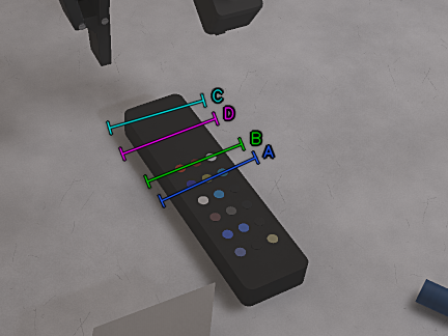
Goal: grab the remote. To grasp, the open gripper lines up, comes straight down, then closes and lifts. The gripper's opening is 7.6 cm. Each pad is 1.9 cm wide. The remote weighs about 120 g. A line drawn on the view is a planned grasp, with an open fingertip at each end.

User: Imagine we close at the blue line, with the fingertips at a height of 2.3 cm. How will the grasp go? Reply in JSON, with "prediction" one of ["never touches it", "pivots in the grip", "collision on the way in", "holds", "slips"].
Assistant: {"prediction": "never touches it"}
